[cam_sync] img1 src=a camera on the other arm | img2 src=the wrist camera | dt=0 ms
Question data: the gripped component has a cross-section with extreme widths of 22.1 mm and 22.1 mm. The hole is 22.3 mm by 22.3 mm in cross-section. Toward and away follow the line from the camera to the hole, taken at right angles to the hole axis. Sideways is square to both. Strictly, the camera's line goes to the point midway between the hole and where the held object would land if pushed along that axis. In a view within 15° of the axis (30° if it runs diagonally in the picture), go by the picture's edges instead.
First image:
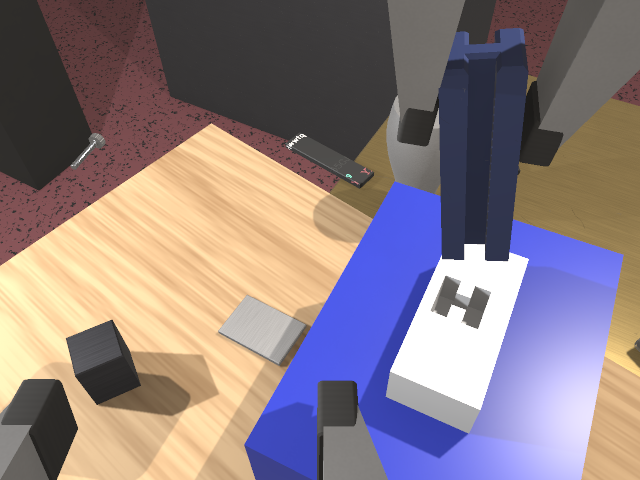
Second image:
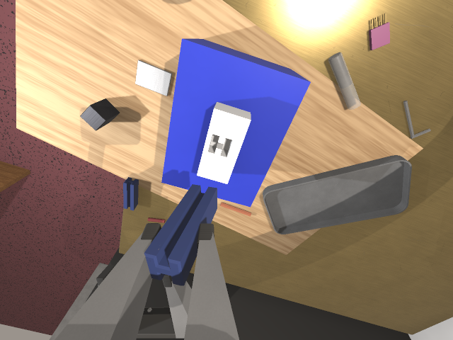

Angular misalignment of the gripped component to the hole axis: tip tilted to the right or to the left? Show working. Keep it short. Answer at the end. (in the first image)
Tip at (474, 239)
50 mm back along its center line: (479, 124)
If it were straight, that would be at (507, 130)
The difference has a component of 28.8 px to the left
At about 3.5 px/mm, that's 28.8 / 3.5 = 8.2 mm
Its rear end leans asin(8.2 / 50) = 9° that way, so its tip points to the right
Answer: right
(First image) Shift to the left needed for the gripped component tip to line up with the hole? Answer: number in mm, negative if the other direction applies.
-2.1
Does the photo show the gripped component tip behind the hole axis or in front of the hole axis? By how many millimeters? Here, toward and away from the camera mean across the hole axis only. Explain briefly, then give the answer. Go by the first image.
The first image: tip at (474, 239), hole at (461, 301)
The second image: tip at (205, 195), hole at (219, 146)
Let g be the gap along the axis, d the offset away from the first image's camera, and s the offset to the right in the first image
s ≈ -2.1 mm
In the first image it looks 22.6 mm out along the axis: 0.58 g + 0.82 d + 0.01 s = 22.6
In the second image it looks 45.3 mm out along the axis: 0.45 g - 0.89 d - 0.01 s = 45.3
Solving: g = 64.7 mm, d = -18.2 mm
Answer: in front, 18.2 mm
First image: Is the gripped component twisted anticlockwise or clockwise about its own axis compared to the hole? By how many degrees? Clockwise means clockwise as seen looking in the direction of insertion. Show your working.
Across its tip, its midline runs from (446, 238) to (503, 239)
Matched to the hole, that would run from (447, 233) to (502, 245)
So it's rolled about 16° anticlockwise
Answer: anticlockwise, 16°
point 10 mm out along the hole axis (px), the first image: (465, 289)
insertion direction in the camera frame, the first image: [0.02, 0.65, 0.76]
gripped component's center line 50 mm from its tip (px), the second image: (181, 239)
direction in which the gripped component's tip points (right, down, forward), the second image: [0.24, -0.48, 0.85]
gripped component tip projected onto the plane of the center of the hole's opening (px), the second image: (214, 159)
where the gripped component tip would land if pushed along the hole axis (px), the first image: (446, 331)
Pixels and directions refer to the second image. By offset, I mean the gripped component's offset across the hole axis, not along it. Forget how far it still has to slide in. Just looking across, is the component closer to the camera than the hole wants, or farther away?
farther away
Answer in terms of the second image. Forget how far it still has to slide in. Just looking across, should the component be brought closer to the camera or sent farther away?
closer
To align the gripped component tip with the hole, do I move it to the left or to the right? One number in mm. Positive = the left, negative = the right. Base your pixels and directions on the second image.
-1.7
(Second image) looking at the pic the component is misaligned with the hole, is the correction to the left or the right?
to the right
